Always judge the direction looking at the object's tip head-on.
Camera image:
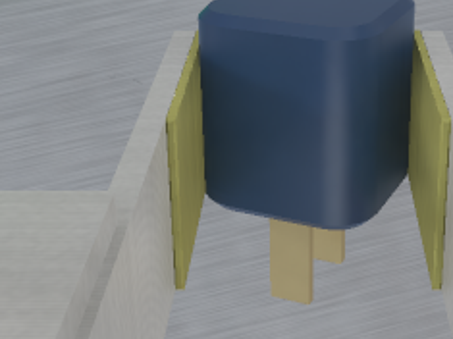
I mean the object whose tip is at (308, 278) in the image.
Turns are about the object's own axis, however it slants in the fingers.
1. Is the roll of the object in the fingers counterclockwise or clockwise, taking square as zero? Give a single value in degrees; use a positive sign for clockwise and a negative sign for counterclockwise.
-23
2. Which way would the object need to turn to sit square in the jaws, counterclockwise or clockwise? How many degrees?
Clockwise, 23 deg
